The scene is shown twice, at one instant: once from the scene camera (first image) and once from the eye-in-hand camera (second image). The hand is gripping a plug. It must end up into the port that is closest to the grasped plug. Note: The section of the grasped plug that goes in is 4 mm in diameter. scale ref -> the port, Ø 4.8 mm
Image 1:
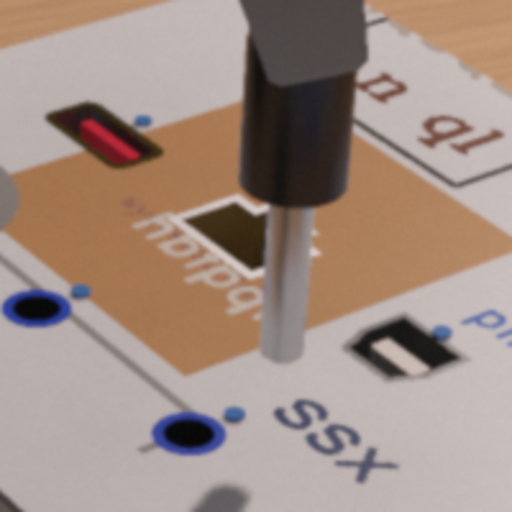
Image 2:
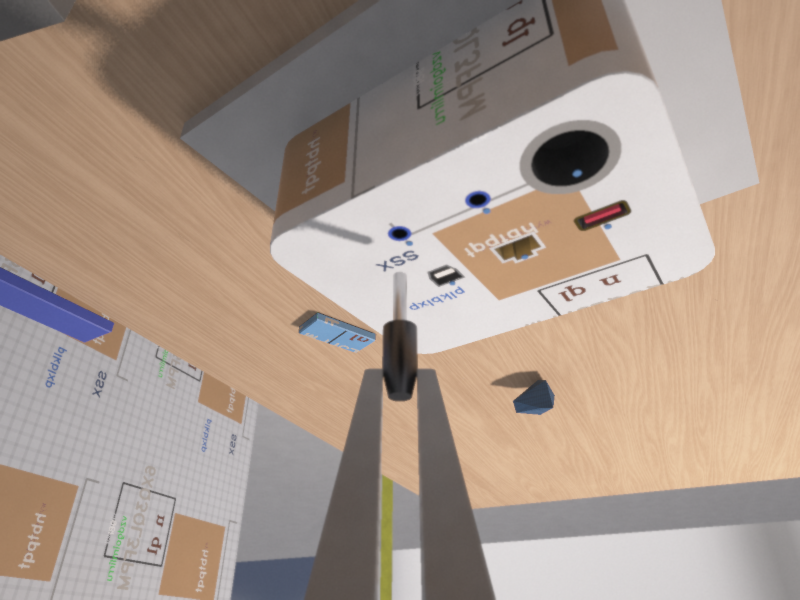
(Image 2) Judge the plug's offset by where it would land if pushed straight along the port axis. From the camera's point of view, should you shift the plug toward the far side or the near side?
The near side

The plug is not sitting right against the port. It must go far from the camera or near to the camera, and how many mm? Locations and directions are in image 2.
Near to the camera, by 8 mm.
